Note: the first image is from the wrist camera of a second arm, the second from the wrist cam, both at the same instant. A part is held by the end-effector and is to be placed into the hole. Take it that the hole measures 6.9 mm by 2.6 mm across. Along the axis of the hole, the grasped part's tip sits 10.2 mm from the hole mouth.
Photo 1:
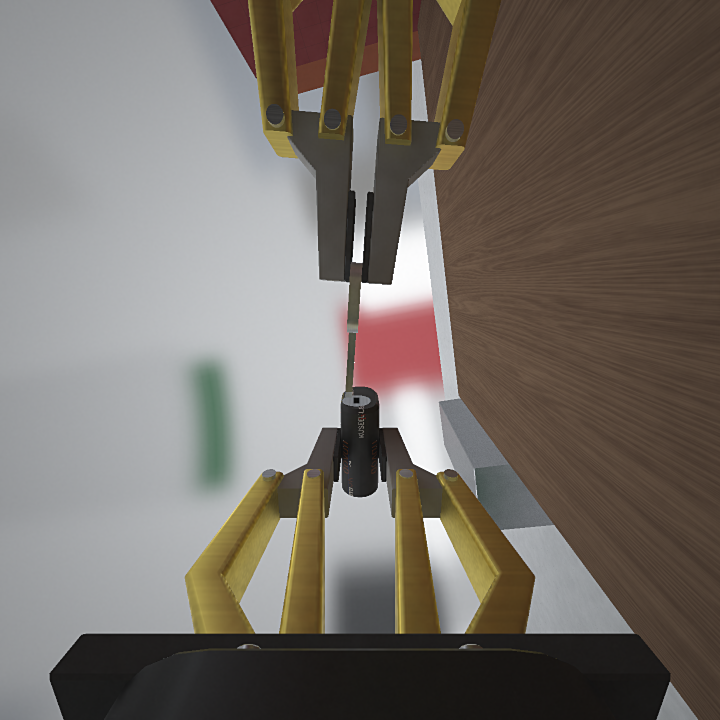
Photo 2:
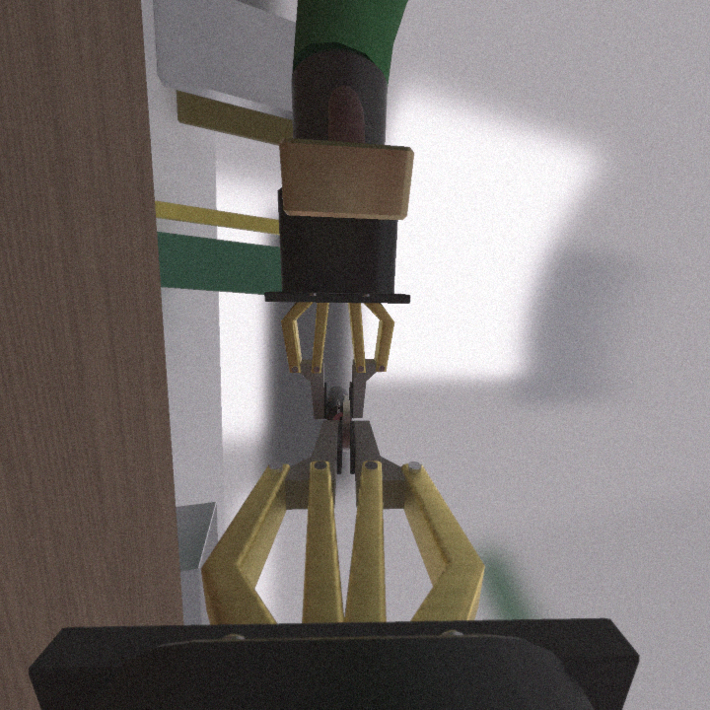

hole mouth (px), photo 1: (356, 400)
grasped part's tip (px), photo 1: (348, 396)
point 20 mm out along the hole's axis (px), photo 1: (356, 356)
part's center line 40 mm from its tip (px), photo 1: (355, 282)
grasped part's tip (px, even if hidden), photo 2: (346, 398)
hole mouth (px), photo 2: (341, 421)
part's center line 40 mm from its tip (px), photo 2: (346, 429)
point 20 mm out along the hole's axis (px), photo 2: (343, 436)
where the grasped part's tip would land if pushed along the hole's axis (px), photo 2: (345, 392)
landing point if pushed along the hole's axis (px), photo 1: (348, 422)

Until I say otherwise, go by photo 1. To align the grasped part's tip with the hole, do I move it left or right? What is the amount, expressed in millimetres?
right, 3.1 mm

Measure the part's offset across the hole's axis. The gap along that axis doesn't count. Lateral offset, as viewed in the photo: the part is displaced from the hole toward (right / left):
Left

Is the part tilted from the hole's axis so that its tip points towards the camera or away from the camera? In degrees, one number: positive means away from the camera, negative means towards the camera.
0

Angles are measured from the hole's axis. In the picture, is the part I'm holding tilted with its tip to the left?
Yes

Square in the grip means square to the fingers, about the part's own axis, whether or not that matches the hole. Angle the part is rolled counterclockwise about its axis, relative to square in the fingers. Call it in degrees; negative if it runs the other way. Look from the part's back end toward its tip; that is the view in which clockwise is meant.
0

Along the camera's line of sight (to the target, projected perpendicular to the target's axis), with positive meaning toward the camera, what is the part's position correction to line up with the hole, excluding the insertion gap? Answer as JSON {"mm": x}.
{"mm": -20.5}

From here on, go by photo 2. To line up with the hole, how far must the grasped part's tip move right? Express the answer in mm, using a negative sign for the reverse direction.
-5.2

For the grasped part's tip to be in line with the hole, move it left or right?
left
